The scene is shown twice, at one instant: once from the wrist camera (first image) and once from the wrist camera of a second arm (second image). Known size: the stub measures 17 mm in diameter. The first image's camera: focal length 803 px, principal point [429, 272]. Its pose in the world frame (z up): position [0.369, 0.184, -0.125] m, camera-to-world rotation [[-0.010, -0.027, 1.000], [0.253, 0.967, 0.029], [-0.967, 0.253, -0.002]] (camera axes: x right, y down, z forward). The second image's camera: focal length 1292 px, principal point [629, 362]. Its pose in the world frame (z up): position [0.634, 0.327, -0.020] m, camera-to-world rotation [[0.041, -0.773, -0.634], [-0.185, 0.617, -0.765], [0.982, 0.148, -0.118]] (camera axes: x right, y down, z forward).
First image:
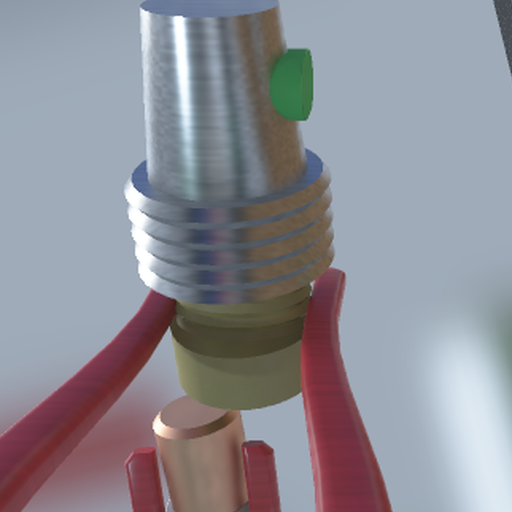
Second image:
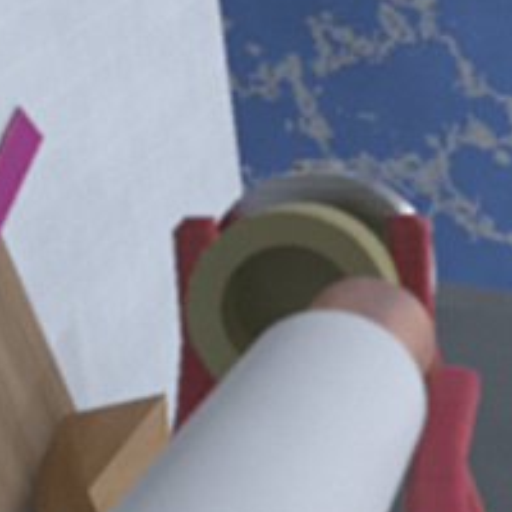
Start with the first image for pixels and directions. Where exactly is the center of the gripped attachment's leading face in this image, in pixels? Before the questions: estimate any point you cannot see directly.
[251, 366]
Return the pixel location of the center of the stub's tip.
[195, 409]
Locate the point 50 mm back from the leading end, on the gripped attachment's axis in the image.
[223, 121]
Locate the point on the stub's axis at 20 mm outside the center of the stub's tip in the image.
[176, 319]
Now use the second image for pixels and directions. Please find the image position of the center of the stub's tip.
[370, 337]
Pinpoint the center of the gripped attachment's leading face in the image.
[289, 312]
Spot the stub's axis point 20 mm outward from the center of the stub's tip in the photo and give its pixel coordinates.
[396, 294]
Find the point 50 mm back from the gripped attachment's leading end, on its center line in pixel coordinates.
[337, 264]
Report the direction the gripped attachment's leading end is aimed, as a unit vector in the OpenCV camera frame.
[0.09, 0.20, -0.98]
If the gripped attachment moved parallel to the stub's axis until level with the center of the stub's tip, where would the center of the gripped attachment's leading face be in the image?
[274, 330]
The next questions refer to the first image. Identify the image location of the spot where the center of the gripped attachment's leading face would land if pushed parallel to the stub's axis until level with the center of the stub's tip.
[257, 403]
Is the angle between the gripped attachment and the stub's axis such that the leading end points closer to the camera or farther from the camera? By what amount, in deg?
Farther, 9 degrees
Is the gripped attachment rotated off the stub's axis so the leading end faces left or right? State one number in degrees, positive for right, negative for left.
-3
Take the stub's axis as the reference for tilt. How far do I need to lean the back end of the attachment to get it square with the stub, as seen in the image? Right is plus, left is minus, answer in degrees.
-3°
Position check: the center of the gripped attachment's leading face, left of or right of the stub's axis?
Right
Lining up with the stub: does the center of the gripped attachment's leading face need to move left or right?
Left
